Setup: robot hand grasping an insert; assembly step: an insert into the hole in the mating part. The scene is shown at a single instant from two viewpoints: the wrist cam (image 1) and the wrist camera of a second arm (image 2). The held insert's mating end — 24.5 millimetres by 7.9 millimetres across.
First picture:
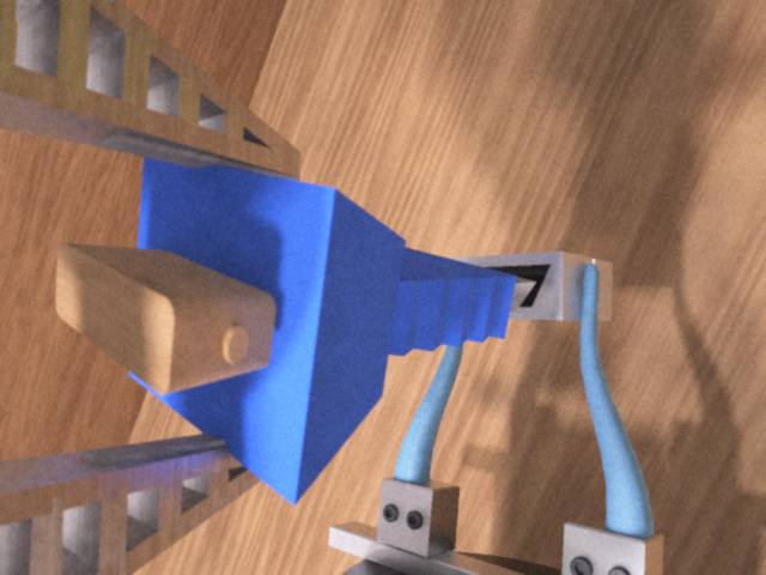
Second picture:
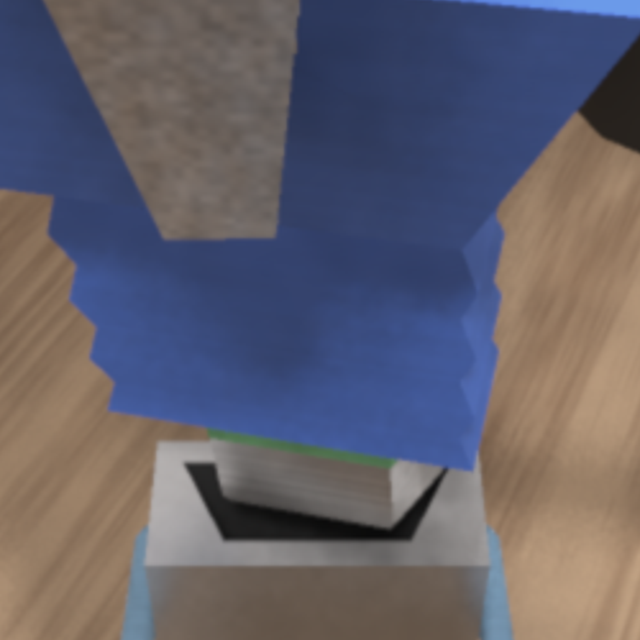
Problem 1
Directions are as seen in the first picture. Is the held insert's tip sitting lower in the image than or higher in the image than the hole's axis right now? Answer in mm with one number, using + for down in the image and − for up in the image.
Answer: 0.0
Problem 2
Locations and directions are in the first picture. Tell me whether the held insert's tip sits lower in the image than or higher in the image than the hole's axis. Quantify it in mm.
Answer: 0.0 mm
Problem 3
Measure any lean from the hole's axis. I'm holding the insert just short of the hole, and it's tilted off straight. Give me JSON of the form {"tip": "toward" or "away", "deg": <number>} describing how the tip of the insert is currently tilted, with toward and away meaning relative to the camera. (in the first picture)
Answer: {"tip": "toward", "deg": 3.9}
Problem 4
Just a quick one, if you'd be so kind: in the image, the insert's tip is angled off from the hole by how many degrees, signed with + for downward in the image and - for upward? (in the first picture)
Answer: -5.3°
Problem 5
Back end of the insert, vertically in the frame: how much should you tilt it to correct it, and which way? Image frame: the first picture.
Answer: 5.3°, up
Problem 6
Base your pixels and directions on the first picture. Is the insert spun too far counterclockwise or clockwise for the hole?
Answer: Clockwise
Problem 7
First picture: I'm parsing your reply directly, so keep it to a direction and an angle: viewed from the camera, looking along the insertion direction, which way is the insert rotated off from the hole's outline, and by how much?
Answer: clockwise 14.4°
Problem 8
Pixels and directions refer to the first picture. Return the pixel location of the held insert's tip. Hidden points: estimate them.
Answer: [490, 286]
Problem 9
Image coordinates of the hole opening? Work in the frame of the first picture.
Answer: [497, 286]
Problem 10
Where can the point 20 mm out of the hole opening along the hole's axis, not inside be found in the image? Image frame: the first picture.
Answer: [451, 282]
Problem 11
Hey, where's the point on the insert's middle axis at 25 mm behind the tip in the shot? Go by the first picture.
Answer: [422, 290]
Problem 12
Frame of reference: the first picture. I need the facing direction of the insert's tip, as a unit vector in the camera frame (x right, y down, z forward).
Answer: [0.70, -0.04, 0.71]
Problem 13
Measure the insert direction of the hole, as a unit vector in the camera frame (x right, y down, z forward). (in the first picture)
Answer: [0.64, 0.05, 0.76]
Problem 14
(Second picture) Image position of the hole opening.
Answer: [317, 501]
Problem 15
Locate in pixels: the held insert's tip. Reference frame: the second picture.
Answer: [318, 482]
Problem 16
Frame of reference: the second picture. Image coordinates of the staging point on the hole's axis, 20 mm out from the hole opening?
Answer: [317, 366]
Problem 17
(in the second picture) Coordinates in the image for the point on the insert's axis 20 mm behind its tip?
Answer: [300, 357]
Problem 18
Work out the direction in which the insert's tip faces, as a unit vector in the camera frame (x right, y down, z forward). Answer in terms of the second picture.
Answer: [0.08, 0.62, 0.78]
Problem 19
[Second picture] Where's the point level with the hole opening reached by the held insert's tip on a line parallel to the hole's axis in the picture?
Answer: [318, 501]
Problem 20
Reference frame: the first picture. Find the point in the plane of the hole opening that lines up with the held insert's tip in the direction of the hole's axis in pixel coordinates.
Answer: [497, 286]
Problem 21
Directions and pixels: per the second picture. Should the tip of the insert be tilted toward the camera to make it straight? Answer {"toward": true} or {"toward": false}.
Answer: {"toward": true}
